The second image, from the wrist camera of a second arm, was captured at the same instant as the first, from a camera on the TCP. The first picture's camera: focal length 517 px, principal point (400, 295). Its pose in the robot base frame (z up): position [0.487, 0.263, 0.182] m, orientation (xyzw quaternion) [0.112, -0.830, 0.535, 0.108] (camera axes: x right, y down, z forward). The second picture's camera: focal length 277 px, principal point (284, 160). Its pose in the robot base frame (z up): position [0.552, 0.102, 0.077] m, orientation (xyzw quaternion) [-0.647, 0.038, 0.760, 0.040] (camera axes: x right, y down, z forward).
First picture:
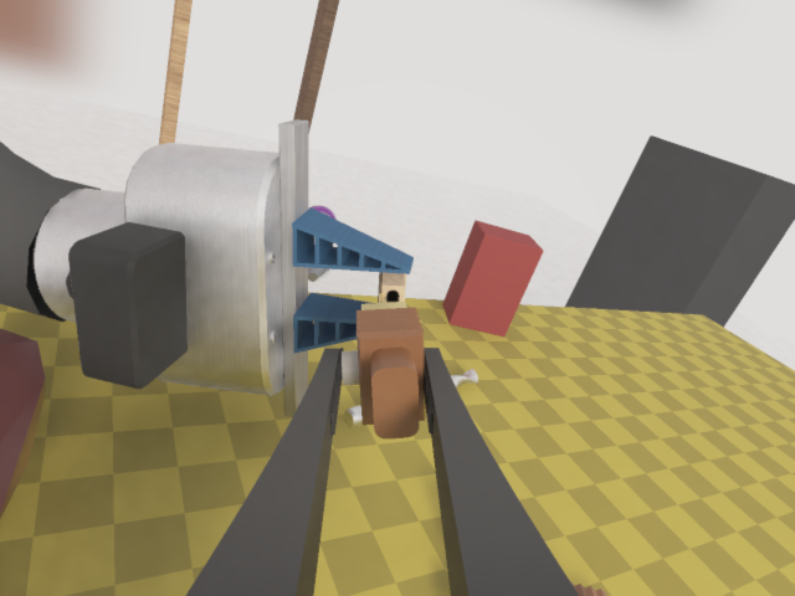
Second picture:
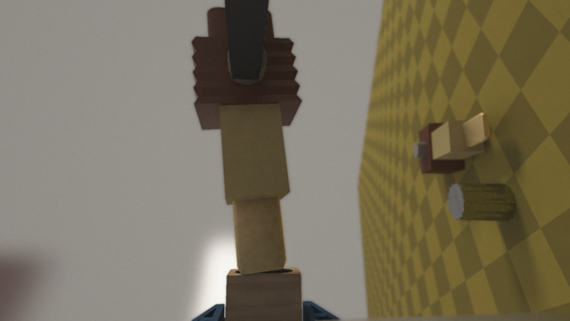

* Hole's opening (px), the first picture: (392, 307)
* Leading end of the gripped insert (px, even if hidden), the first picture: (382, 307)
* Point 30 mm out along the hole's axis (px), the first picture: (391, 344)
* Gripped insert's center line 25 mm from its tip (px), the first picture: (385, 330)
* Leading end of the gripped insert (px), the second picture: (262, 271)
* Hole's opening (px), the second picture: (264, 271)
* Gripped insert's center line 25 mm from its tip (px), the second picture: (254, 175)
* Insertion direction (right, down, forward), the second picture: [0.01, 0.98, -0.19]
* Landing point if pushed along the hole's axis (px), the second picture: (262, 274)
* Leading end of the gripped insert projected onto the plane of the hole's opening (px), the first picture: (382, 306)
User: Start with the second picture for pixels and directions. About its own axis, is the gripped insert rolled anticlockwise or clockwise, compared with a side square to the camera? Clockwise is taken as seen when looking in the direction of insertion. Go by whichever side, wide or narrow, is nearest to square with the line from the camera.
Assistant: Anticlockwise
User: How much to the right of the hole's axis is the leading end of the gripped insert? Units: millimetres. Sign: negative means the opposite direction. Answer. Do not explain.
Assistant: -0.4
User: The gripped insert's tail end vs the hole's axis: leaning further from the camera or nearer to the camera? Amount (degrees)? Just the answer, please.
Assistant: 3° further
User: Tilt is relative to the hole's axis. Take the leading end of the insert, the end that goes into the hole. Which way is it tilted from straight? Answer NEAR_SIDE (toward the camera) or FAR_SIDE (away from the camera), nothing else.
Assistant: NEAR_SIDE
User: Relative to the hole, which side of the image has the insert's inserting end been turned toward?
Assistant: Right
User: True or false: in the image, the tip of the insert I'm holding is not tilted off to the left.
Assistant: True
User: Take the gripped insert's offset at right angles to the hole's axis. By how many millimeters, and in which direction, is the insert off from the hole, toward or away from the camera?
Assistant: 3.9 mm toward the camera
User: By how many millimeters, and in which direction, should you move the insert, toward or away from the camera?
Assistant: 3.9 mm away from the camera
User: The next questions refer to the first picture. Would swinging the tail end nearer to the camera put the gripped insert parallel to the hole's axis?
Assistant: No
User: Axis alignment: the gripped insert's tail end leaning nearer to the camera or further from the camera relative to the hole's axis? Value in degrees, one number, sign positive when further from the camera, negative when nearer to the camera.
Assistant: -6
